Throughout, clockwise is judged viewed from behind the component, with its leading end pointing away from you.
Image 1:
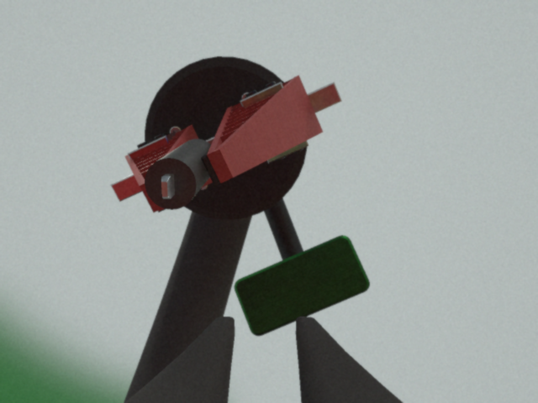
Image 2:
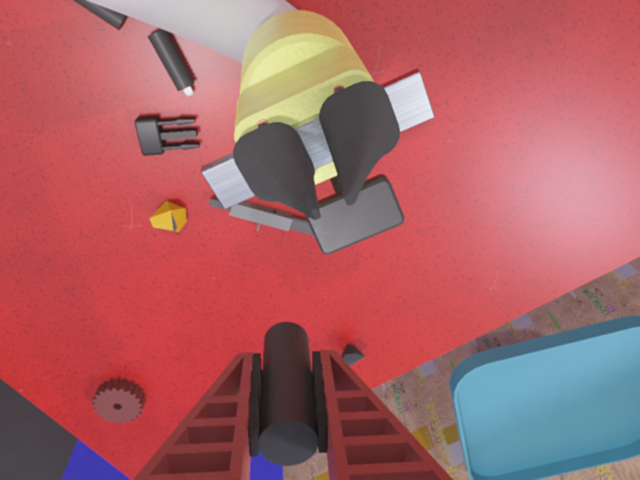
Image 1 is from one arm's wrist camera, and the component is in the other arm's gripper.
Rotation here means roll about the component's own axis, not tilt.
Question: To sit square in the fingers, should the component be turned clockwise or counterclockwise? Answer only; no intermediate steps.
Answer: clockwise
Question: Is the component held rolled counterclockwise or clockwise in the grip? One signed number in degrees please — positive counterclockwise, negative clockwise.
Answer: 24
